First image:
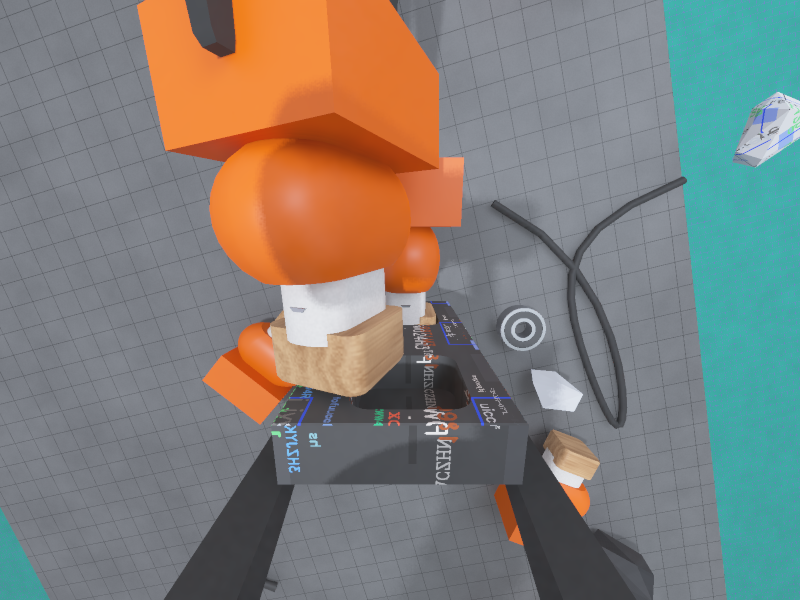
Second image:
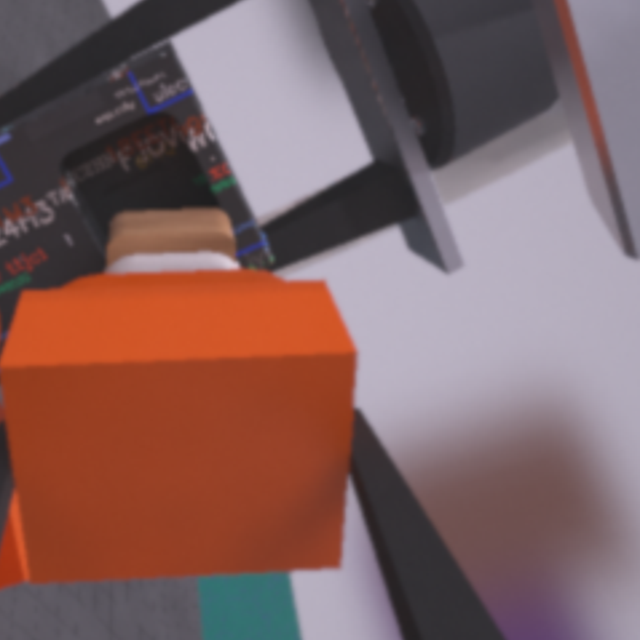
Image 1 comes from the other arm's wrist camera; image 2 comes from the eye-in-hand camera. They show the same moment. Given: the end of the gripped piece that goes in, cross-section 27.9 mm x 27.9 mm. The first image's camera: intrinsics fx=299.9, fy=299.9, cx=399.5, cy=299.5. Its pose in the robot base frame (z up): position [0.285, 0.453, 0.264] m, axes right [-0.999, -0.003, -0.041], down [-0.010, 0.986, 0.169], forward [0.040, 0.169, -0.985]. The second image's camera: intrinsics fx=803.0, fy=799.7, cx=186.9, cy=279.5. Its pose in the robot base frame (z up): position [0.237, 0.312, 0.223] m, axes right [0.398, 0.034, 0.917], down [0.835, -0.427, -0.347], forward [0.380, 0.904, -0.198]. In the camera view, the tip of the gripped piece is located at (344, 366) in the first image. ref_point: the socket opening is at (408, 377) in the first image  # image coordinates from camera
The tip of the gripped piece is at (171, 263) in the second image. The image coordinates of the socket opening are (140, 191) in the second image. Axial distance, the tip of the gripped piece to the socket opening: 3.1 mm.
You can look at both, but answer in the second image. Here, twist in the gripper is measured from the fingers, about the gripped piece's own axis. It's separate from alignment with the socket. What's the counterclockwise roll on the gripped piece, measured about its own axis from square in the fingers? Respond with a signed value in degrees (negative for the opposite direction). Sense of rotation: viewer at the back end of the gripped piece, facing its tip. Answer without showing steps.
0
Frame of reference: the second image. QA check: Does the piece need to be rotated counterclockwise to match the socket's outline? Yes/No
Yes
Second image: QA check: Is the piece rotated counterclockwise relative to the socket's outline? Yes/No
No
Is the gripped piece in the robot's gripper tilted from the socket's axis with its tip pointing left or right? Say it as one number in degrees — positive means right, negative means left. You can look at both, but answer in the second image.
-1
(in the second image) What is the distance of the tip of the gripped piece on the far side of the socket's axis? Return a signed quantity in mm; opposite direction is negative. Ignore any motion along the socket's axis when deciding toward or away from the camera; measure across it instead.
17
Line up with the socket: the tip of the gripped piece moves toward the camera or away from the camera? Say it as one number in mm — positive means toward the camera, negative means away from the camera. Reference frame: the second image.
17
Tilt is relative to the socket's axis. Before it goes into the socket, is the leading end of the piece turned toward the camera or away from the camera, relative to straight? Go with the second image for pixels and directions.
toward
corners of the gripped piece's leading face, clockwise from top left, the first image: (274, 379), (334, 344), (405, 355), (359, 399)
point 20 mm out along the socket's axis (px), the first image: (409, 310)
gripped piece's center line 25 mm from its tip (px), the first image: (337, 280)
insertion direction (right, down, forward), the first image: [0.00, 0.97, 0.23]
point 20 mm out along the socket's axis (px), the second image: (137, 219)
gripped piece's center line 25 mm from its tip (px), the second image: (173, 311)
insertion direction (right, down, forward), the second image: [-0.03, -0.40, 0.91]
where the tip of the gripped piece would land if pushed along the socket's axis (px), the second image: (171, 258)
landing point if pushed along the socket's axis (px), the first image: (345, 376)
